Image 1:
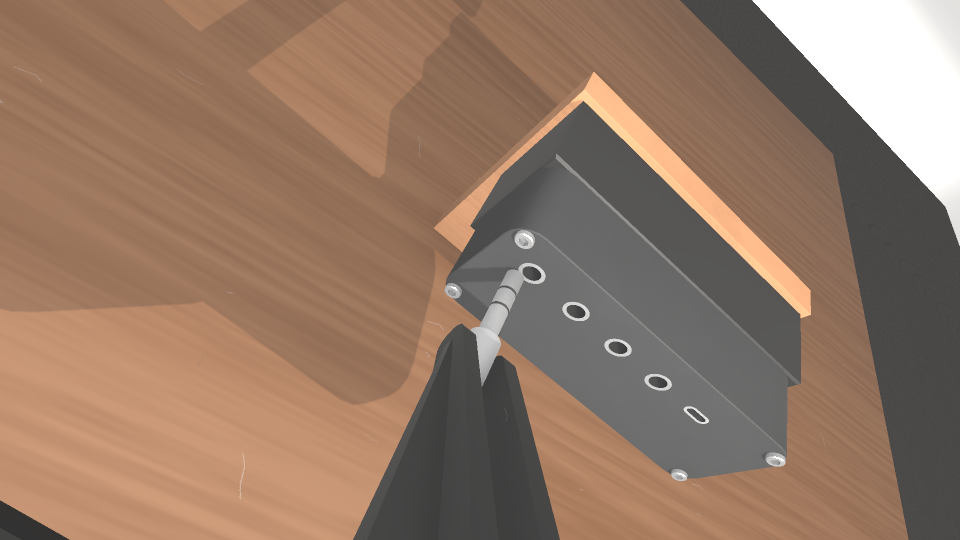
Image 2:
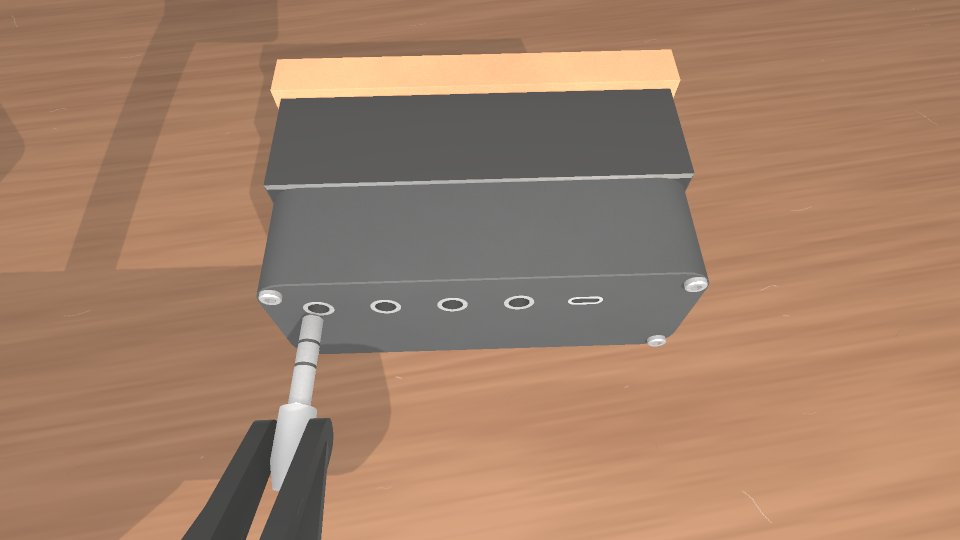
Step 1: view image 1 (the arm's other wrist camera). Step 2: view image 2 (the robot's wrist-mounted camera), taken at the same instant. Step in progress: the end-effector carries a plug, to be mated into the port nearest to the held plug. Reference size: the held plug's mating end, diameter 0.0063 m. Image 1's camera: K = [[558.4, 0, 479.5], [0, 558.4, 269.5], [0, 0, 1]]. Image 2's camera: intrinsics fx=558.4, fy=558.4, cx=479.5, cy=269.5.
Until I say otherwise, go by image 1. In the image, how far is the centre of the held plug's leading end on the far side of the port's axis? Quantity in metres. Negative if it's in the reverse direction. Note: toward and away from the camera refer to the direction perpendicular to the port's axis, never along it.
0.0034
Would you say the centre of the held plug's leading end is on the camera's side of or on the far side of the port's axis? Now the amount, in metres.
Far side, 0.0034 m
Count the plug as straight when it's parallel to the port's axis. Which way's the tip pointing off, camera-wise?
Away from the camera.
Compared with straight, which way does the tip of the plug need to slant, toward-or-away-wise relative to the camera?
Toward the camera
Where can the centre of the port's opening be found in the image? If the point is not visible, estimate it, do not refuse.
(531, 273)
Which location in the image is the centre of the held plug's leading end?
(516, 274)
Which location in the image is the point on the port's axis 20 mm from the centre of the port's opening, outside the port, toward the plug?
(512, 316)
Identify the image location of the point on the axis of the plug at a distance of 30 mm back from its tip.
(484, 339)
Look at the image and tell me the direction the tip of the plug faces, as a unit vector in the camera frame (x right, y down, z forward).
[0.36, -0.64, 0.68]
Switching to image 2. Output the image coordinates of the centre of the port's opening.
(318, 308)
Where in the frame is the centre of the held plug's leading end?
(313, 317)
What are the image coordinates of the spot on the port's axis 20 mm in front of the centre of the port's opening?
(311, 370)
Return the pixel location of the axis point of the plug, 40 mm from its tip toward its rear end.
(292, 444)
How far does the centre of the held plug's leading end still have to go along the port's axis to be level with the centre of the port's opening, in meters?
0.0004 m
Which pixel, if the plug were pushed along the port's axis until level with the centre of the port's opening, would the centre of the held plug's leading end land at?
(313, 315)
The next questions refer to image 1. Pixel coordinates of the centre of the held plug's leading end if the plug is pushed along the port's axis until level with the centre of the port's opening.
(516, 273)
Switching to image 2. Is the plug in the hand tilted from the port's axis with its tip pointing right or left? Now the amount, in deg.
Right, 2°
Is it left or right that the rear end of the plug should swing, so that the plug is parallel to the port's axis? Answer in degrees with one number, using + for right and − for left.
2
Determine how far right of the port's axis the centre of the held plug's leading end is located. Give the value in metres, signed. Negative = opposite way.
-0.0013
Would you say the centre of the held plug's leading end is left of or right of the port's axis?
Left
